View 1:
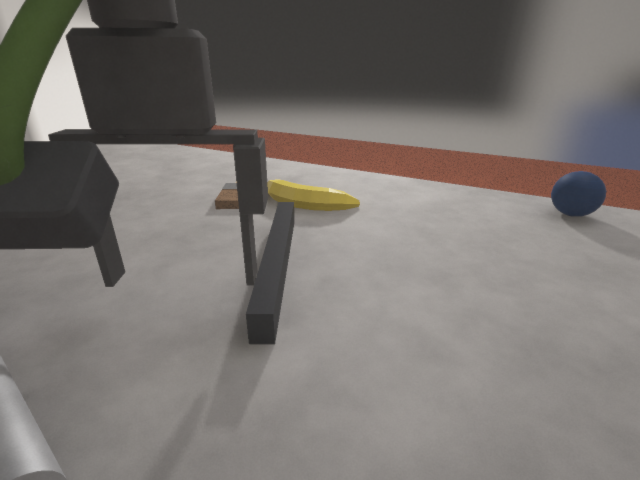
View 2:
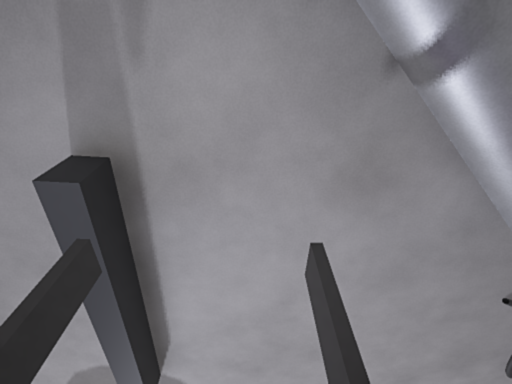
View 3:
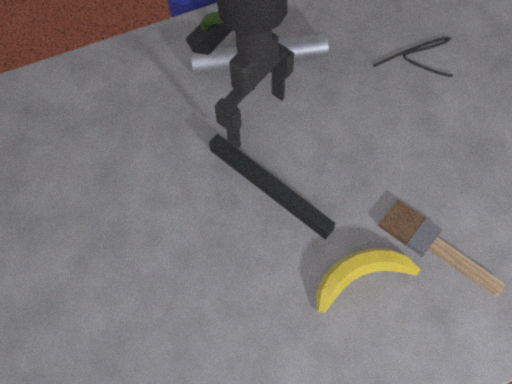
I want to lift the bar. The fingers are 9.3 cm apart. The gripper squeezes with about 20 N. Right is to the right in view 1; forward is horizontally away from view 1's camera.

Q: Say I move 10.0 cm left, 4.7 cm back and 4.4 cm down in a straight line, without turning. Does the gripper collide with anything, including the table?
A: Yes
